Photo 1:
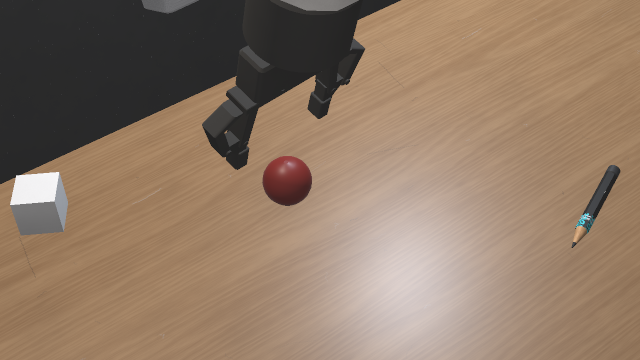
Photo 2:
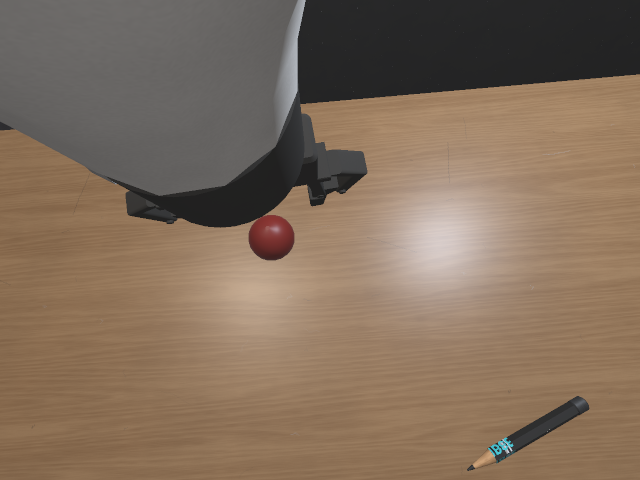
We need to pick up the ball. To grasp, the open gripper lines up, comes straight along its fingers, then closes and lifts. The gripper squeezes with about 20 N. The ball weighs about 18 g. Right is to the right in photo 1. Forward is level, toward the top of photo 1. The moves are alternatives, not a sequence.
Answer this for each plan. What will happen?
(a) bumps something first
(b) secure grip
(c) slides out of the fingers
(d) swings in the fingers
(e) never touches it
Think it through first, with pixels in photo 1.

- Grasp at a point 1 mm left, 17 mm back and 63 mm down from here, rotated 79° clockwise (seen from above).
Open fingertips: (245, 193) and (317, 229)
Their height above the table: -4 mm
Way in: a finger hits the table at (237, 195).
Answer: a

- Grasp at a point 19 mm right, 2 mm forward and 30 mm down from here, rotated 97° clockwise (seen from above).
Open fingertips: (278, 139) and (332, 187)
Their height above the table: 29 mm
Way in: clear.
The fingers overlap it by 8 mm from their tips.
They meet a corner or a slope.
That's too steep for friction to hold.
Answer: c
